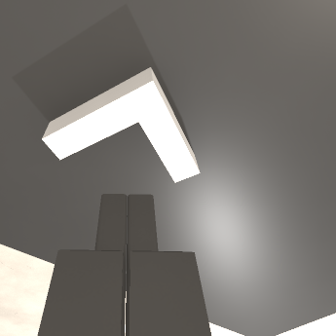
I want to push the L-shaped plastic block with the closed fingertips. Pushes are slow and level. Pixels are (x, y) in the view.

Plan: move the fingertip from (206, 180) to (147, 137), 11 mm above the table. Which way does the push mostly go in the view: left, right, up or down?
left

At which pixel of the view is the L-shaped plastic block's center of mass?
(131, 126)

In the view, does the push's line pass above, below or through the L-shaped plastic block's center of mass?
Through it

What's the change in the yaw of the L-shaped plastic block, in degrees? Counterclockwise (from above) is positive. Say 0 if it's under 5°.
0
